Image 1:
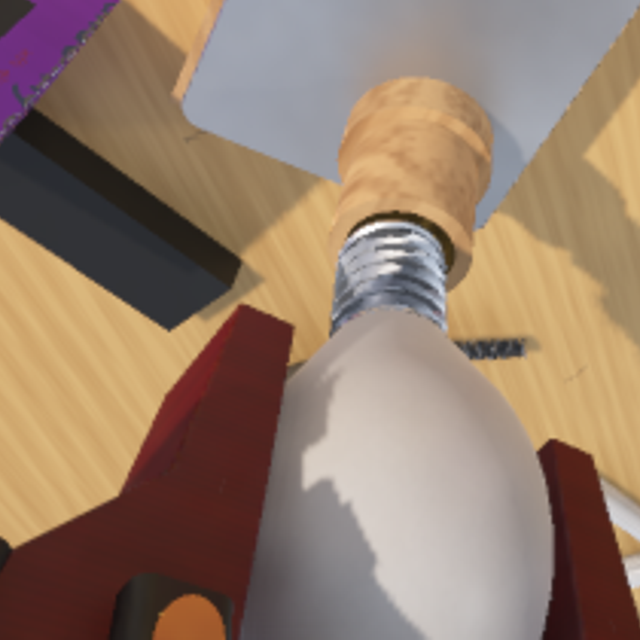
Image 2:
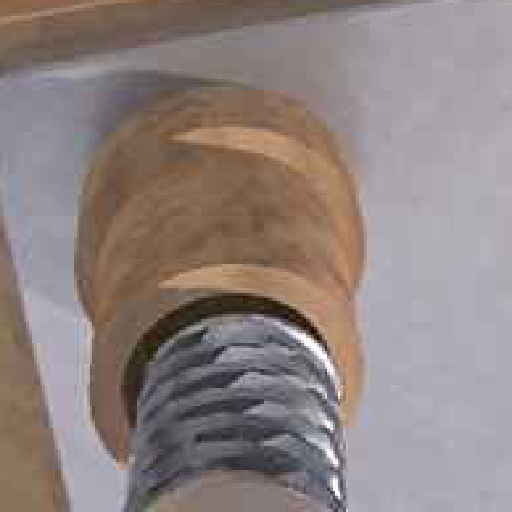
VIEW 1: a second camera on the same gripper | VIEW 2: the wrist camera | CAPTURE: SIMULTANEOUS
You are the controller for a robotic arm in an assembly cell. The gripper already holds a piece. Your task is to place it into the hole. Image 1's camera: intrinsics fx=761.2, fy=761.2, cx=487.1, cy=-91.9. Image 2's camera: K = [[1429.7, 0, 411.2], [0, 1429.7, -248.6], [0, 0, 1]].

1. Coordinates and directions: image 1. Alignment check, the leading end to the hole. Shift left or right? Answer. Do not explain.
right

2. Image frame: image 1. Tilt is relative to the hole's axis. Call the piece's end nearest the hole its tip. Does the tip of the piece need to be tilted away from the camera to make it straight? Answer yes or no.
no

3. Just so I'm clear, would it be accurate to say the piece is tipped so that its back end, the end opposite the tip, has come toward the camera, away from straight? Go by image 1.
Yes

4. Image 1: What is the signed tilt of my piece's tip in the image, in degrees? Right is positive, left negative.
-6°
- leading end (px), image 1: x=391, y=258
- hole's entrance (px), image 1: x=400, y=252
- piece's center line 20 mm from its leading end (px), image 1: x=385, y=407
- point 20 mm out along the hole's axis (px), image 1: x=373, y=406
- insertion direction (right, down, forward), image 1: [0.04, -0.42, 0.91]
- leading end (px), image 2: x=240, y=387
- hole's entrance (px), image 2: x=228, y=384
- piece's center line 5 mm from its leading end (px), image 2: x=238, y=446
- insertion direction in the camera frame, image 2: [-0.16, -0.25, 0.96]
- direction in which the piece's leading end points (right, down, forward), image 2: [-0.09, -0.36, 0.93]
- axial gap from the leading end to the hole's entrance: 1.0 mm
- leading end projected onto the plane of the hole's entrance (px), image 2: x=239, y=377
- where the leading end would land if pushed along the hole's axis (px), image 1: x=392, y=251
